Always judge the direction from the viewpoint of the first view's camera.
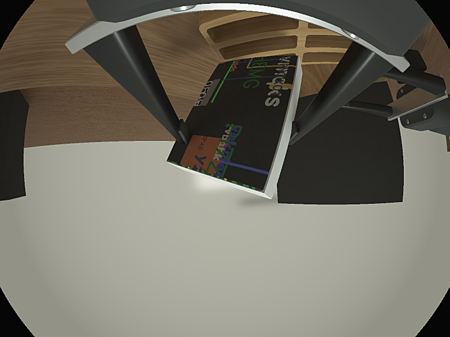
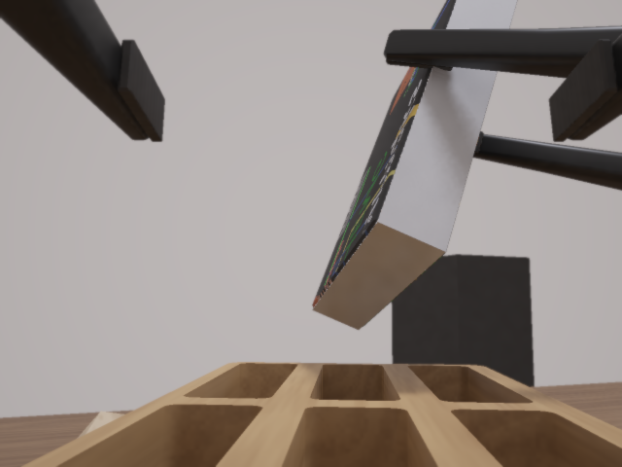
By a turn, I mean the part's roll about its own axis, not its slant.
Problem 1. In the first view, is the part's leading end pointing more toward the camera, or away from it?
away
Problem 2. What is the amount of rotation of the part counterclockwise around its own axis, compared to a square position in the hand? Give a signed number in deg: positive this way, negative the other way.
29
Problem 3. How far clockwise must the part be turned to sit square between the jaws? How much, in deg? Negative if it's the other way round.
29
